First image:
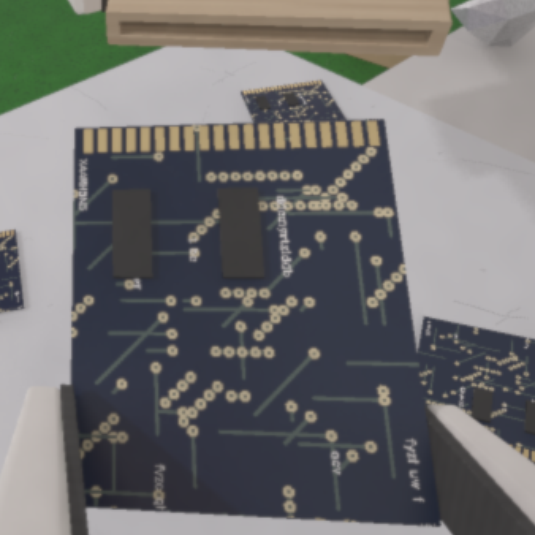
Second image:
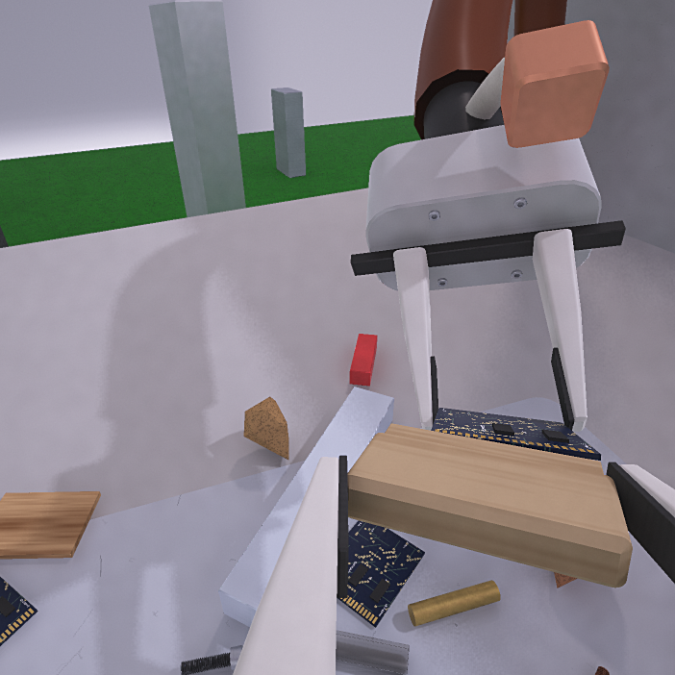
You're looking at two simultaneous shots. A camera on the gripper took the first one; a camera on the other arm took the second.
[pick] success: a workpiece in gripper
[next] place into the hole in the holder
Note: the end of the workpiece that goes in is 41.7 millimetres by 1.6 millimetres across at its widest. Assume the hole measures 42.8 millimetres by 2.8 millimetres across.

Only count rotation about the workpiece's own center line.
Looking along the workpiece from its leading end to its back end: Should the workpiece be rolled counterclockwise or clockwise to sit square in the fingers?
Counterclockwise
